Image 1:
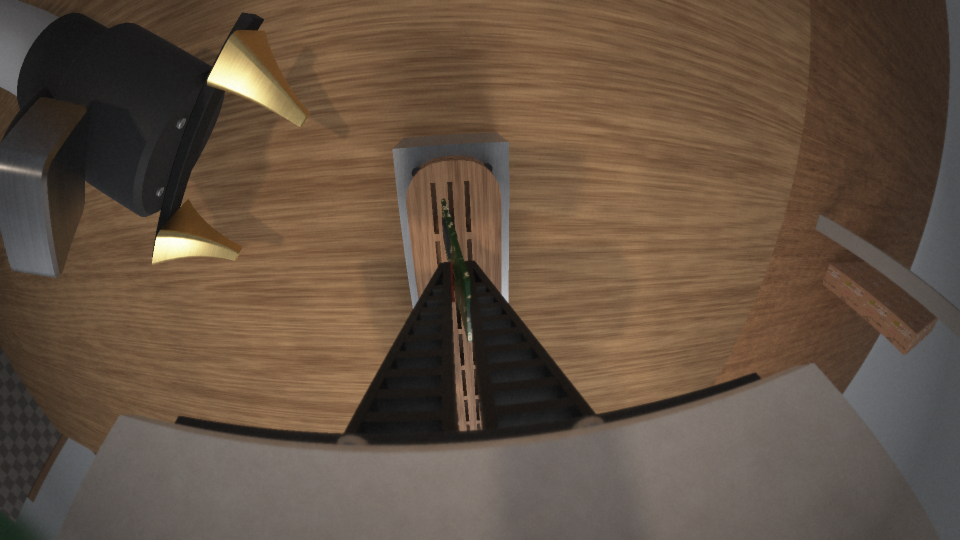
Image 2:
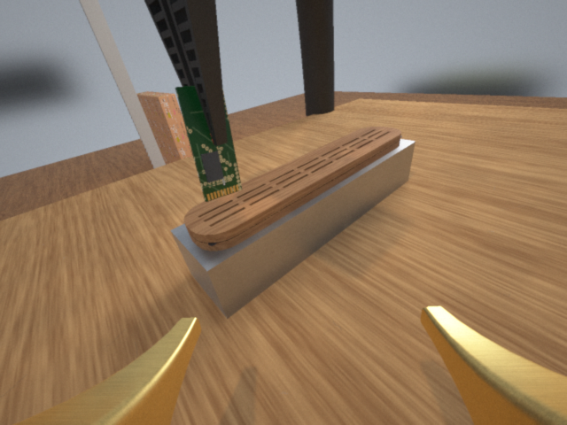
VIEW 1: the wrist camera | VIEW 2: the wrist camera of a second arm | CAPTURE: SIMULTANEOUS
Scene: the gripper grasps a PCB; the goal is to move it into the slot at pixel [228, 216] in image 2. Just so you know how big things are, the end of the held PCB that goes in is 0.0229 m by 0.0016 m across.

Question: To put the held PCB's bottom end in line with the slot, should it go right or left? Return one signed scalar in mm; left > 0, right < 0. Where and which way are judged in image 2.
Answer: 1
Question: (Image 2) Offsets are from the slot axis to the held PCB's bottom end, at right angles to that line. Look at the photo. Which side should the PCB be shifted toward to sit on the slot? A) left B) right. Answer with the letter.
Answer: A
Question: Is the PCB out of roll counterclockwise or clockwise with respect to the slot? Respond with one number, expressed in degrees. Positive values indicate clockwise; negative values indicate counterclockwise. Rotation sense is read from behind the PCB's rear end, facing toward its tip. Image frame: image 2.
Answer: 0.0
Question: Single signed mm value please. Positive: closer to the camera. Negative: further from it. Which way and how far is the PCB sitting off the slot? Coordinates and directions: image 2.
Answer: -5
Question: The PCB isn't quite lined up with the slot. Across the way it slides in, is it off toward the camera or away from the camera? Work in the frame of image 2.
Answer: away
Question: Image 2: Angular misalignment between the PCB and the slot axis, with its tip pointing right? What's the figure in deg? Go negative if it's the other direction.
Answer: -3.5
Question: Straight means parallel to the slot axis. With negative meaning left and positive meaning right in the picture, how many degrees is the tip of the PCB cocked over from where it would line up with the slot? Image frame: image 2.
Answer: -3.5°
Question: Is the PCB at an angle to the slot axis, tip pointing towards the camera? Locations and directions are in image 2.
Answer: Yes
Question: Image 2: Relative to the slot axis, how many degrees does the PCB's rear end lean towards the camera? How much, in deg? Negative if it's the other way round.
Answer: -8.8
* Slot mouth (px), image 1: [434, 209]
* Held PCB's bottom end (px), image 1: [444, 224]
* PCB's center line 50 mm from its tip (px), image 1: [465, 302]
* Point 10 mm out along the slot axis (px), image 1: [433, 216]
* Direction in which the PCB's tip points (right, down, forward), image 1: [-0.21, -0.56, 0.80]
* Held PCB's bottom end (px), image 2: [224, 195]
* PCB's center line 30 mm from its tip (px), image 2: [212, 140]
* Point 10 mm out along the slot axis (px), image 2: [223, 201]
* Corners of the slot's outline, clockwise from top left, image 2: [209, 225], [243, 207], [245, 208], [210, 226]
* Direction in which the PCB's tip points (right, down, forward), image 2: [0.12, 0.90, 0.42]
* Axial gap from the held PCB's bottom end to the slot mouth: 11 mm
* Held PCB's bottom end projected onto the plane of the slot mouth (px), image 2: [229, 211]
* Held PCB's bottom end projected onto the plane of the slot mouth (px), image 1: [444, 215]
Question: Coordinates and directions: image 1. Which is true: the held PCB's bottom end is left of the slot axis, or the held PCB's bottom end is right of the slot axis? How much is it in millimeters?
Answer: Right, 5 mm
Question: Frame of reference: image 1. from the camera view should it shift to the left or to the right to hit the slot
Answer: to the left
